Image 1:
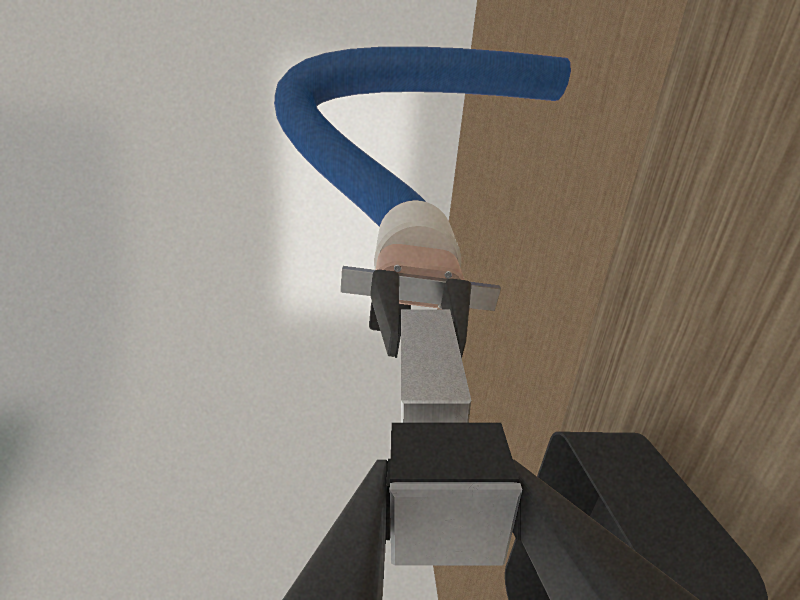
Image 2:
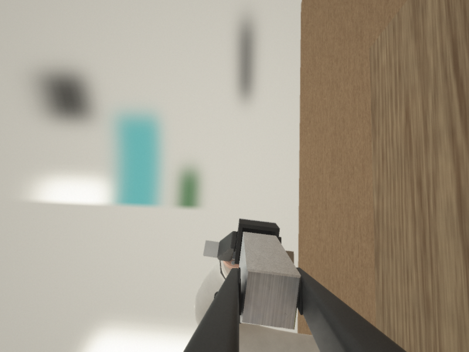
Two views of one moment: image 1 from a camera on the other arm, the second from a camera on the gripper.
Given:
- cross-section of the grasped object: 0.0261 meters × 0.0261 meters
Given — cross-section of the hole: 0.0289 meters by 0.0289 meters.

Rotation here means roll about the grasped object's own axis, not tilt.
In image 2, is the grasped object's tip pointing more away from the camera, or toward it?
Away
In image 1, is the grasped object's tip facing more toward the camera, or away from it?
Toward
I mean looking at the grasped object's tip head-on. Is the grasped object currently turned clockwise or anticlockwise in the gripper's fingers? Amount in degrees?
7.8° anticlockwise
